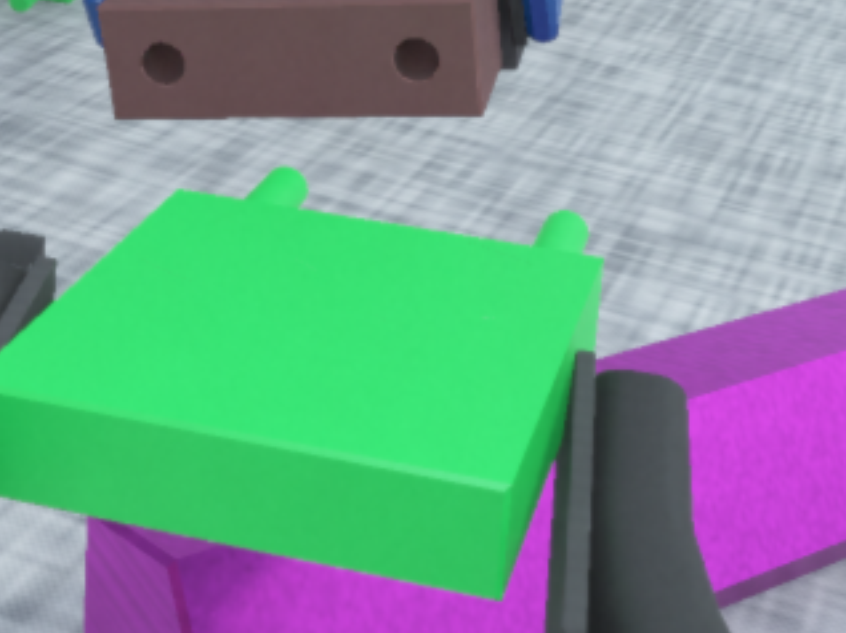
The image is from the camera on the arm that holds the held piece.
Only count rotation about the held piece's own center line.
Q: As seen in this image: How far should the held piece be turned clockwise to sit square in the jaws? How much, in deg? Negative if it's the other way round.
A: 5

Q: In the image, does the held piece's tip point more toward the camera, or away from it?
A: away
